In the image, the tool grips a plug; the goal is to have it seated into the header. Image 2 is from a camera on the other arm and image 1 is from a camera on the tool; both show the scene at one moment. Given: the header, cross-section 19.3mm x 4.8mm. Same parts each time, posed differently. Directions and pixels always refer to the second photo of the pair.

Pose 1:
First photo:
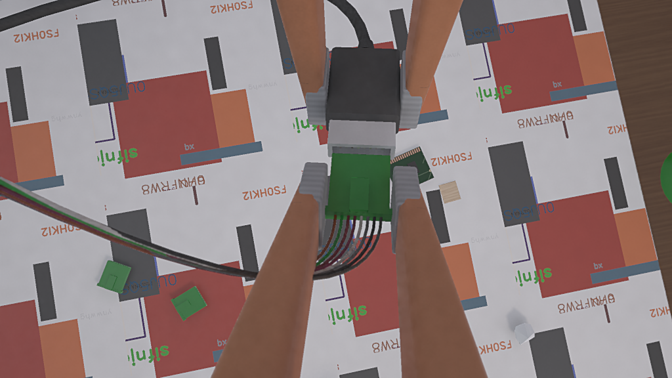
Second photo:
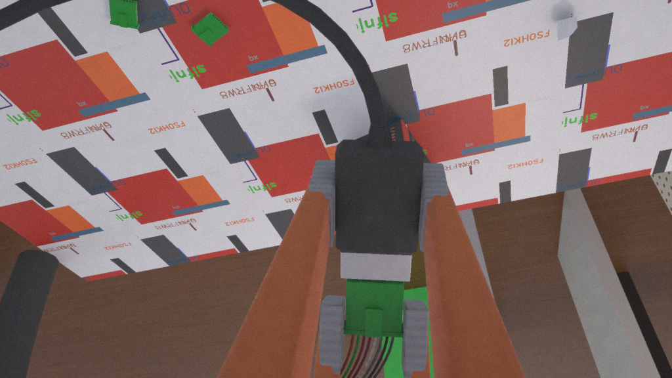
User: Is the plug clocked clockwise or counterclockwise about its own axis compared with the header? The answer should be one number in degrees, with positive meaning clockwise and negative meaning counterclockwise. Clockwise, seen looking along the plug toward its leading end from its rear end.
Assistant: 0
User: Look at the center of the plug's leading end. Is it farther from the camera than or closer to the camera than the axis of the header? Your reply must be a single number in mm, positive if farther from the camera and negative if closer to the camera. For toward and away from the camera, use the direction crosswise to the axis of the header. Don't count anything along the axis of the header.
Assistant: 0.0
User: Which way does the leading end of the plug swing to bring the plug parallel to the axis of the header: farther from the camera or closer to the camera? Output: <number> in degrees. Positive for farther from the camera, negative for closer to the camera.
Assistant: 0

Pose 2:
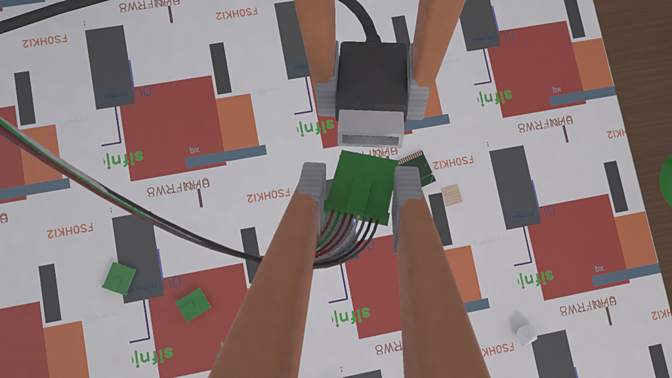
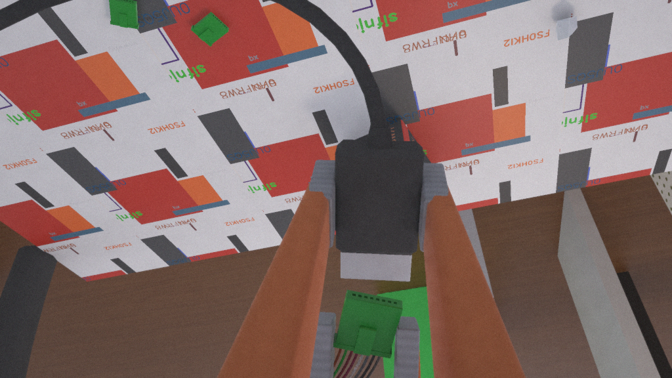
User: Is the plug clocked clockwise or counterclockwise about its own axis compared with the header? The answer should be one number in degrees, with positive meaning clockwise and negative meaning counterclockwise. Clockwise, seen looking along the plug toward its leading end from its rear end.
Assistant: 0
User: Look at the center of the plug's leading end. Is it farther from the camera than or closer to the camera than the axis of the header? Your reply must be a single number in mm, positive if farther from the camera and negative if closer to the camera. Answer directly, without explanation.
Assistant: -1.8
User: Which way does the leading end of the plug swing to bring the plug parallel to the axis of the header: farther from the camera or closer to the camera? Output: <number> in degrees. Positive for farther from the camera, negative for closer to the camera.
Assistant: 1

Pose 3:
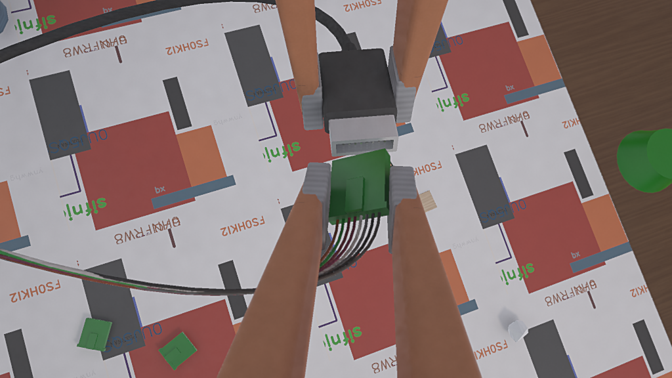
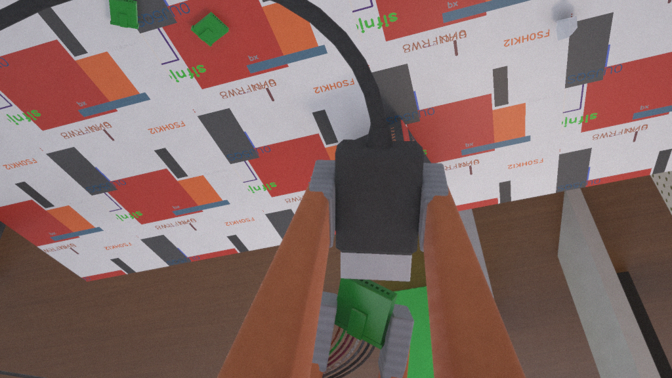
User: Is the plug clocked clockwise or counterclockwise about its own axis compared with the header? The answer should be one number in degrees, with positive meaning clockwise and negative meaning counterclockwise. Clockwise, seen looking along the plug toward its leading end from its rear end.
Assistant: -26
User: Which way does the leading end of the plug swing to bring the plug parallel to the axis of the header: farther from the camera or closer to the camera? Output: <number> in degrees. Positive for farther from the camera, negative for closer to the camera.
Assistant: 4

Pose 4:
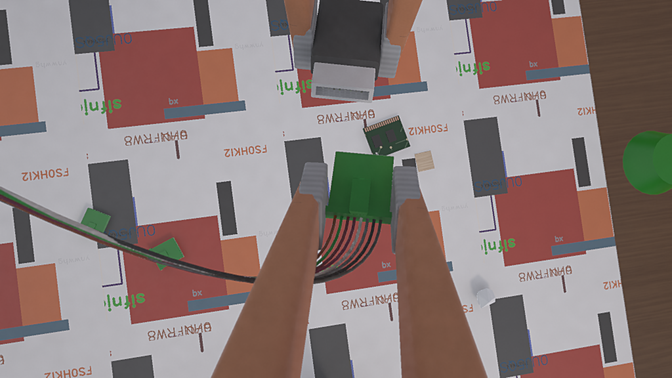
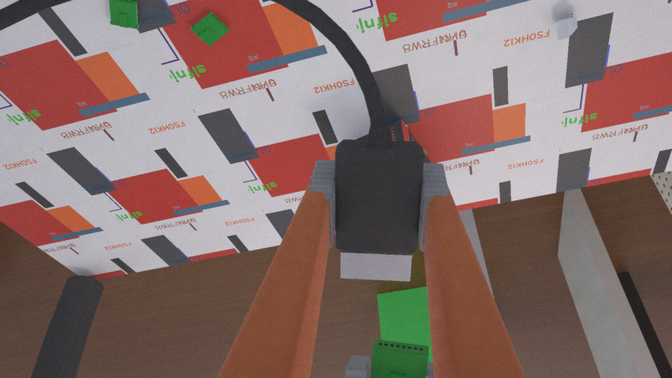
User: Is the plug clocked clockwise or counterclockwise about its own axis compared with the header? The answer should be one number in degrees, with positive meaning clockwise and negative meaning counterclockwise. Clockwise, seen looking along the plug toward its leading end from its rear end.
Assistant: -4
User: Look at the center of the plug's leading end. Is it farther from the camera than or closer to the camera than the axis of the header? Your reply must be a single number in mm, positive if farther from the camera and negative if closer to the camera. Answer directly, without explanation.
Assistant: -2.6
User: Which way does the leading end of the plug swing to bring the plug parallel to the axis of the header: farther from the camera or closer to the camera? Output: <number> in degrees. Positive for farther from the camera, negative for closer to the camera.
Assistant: 2
